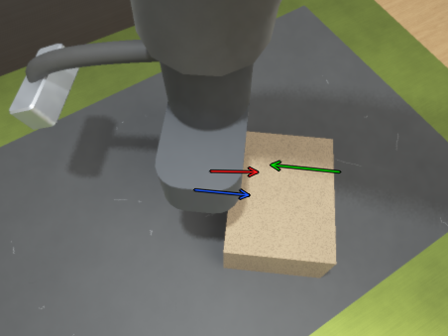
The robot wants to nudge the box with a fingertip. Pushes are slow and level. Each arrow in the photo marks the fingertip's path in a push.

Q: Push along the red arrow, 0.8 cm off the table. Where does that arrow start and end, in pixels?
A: From (210, 171) to (257, 172)

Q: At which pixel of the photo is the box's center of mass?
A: (278, 203)

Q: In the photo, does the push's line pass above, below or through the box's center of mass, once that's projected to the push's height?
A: Above it

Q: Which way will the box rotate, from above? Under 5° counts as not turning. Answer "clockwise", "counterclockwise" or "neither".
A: clockwise
